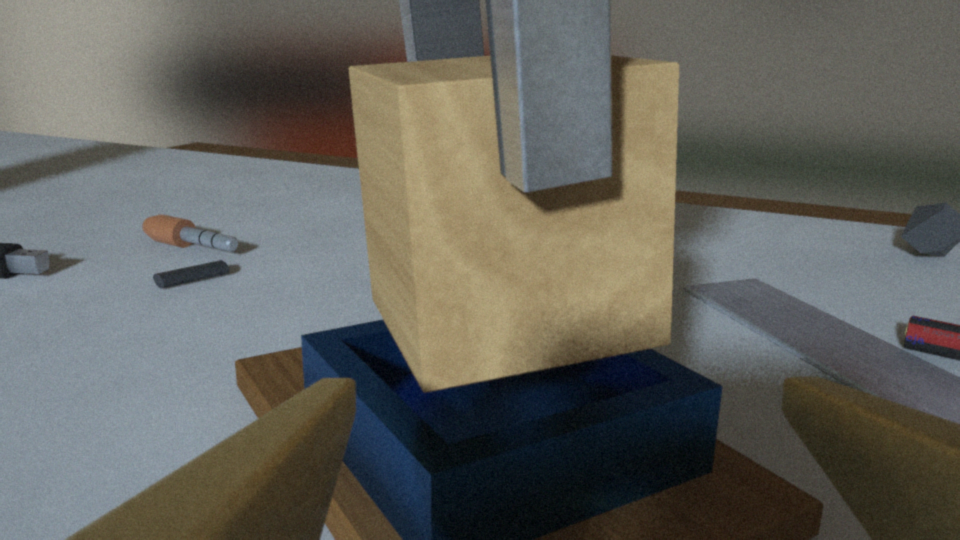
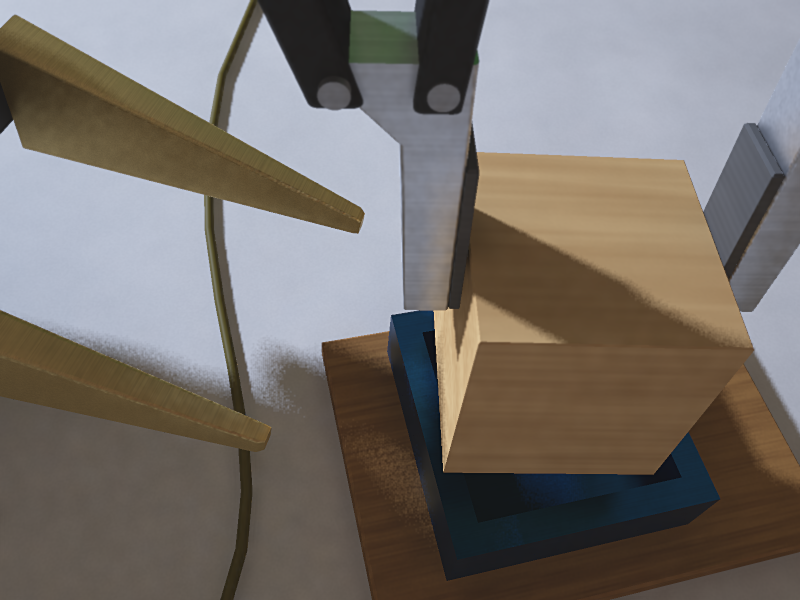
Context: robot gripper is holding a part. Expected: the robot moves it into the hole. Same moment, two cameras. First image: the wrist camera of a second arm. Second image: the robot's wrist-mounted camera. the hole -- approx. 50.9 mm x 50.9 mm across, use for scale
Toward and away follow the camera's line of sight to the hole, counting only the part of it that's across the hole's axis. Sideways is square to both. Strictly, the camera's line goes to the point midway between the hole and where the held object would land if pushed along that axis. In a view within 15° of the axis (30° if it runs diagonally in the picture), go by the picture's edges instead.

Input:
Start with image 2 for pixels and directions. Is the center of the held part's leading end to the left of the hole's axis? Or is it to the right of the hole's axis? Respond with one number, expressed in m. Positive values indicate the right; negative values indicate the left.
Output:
-0.0043
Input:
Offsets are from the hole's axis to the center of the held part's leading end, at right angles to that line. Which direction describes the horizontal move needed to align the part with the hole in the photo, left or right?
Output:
Right
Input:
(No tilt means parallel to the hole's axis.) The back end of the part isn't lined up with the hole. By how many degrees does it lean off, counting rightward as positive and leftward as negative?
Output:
-1.7°
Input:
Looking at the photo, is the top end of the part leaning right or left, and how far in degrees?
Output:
Left, 1.7°
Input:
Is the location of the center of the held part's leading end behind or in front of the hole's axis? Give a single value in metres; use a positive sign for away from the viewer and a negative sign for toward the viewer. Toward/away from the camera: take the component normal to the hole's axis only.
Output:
-0.0026
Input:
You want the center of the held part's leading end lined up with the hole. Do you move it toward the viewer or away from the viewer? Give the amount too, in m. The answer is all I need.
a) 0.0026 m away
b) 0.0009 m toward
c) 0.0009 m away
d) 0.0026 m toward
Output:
a
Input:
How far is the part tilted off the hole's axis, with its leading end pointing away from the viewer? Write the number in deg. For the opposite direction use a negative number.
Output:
-3.4
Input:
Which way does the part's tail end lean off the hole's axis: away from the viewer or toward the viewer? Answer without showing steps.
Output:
away
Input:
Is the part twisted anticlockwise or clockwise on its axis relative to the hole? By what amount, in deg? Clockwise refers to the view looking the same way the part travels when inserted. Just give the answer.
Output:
12.4 deg clockwise
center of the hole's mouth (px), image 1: [498, 358]
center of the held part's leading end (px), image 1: [507, 321]
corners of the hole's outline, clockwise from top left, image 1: [340, 339], [531, 301], [672, 379], [448, 444]
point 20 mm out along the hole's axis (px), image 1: [500, 268]
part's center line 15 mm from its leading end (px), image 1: [504, 250]
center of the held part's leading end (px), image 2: [535, 382]
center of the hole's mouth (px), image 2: [545, 401]
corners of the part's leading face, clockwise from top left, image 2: [432, 301], [612, 306], [652, 475], [443, 473]
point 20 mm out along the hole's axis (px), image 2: [566, 362]
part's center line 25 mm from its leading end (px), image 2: [560, 320]
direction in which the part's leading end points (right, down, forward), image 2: [-0.07, 0.61, 0.79]
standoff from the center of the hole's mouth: 0.0105 m
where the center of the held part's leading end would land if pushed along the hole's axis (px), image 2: [525, 401]
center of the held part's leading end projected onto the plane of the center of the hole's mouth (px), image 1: [506, 368]
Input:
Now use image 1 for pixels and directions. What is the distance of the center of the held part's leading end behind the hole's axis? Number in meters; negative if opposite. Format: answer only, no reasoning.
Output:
-0.0047
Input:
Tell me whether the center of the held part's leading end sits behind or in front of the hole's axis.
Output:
in front
